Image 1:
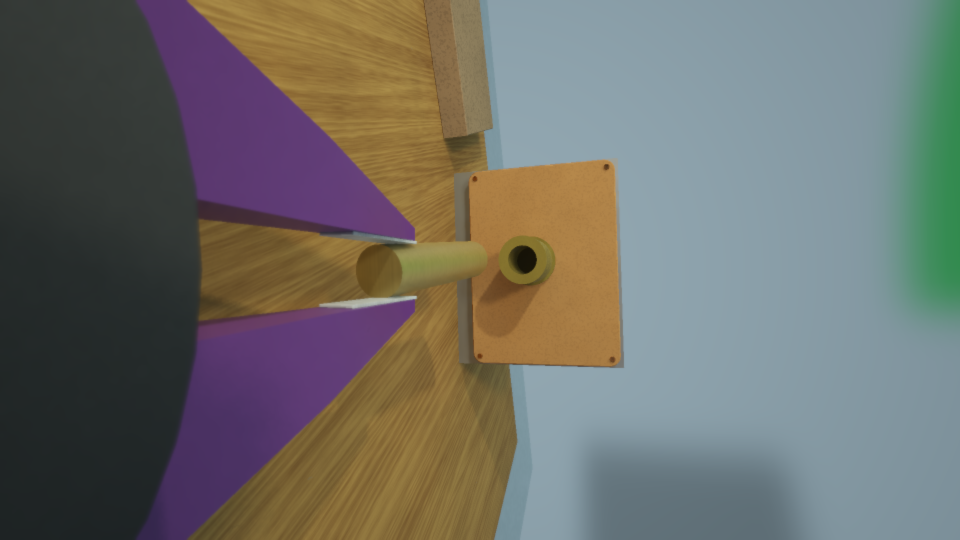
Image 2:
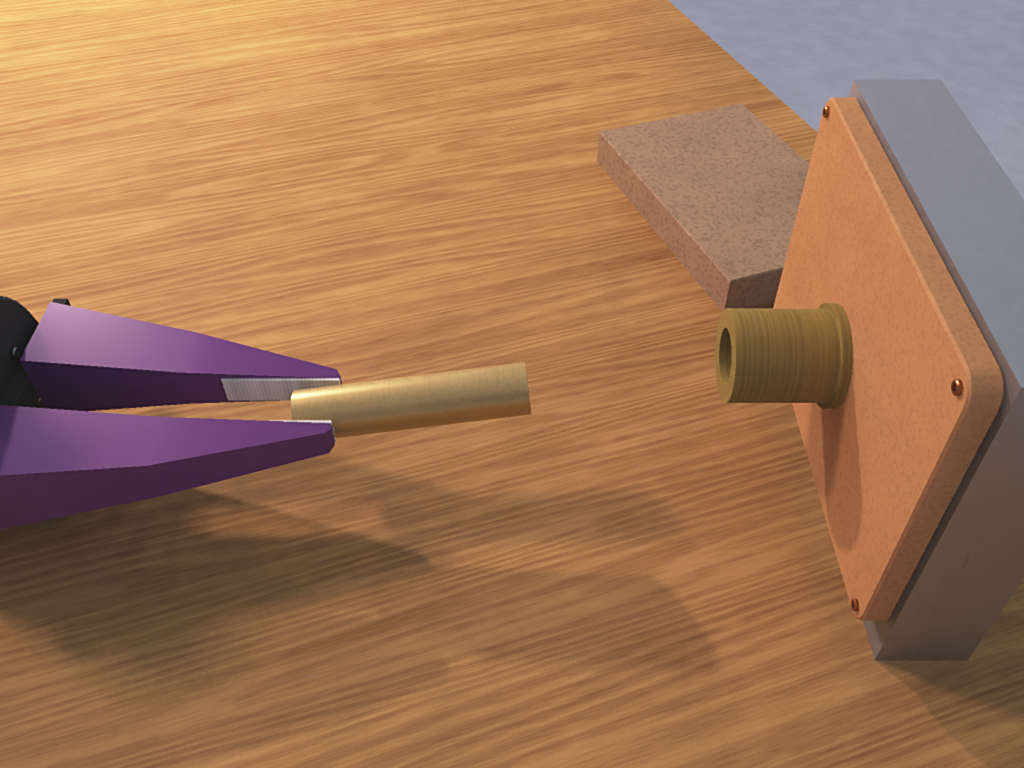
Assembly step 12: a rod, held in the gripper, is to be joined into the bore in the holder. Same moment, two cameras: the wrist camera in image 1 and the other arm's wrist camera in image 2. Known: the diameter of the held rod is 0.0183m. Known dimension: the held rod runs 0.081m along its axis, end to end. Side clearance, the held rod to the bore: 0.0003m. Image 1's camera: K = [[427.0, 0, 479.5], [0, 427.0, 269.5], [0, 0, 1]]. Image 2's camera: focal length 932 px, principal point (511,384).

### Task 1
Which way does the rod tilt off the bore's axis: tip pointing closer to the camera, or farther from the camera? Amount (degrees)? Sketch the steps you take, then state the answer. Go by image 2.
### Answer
If it were straight, the rod would be seen about 89° from end-on
It's seen about 90° from end-on
Its tail end leans 90 - 89 = 1° farther from the camera, so its tip points closer to the camera
=> Closer, 1°
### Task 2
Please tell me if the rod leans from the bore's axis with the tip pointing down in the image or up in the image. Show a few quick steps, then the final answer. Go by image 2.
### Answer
Tip at (528,388)
50 mm back along its center line: (385,405)
If it were straight, that would be at (383,388)
The difference has a component of 17.6 px down in the image
At about 2.88 px/mm, that's 17.6 / 2.88 = 6.1 mm
Its tail end leans asin(6.1 / 50) = 7° that way, so its tip points up in the image
=> Up
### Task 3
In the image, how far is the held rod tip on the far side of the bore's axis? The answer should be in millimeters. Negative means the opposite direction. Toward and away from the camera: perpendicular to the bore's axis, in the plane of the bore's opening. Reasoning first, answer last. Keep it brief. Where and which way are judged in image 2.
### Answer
Tip at (528,388), bore at (725,355)
Gap along the axis ≈ 65.8 mm
Pushed straight in, it lands at (718,388)
Its miss has a component of 6.3 px farther from the camera
Scale that way ≈ 0.65 px/mm
Offset = 6.3 / 0.65 = 9.7 mm
=> 9.7
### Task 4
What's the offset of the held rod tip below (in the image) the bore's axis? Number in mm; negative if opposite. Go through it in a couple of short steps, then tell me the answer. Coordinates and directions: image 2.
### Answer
Tip at (528,388), bore at (725,355)
Gap along the axis ≈ 65.8 mm
Pushed straight in, it lands at (718,388)
Its miss has a component of 32.8 px down in the image
Scale that way ≈ 2.94 px/mm
Offset = 32.8 / 2.94 = 11.2 mm
=> 11.2
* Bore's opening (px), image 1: (522,259)
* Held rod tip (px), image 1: (470,259)
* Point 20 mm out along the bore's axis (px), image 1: (516,259)
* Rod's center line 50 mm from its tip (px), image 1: (423,265)
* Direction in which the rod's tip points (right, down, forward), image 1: [0.36, -0.08, 0.93]
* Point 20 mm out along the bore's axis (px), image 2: (665,355)
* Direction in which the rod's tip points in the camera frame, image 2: [0.99, -0.12, -0.02]
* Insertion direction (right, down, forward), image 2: [1.00, 0.00, -0.01]
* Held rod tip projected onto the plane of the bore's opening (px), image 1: (499,261)
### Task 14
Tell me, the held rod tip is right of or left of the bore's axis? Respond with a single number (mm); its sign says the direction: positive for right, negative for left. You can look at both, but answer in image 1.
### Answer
-14.8
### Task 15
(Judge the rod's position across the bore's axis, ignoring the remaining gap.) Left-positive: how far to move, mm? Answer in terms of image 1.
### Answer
-14.8 mm
